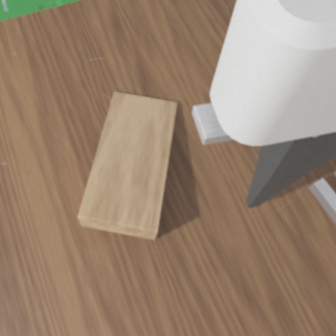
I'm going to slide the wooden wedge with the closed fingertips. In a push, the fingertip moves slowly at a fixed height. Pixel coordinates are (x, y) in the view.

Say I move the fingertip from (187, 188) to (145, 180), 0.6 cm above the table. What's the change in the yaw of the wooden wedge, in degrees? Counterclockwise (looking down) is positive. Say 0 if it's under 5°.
0

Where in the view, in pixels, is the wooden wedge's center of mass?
(129, 174)

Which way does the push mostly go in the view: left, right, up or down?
left
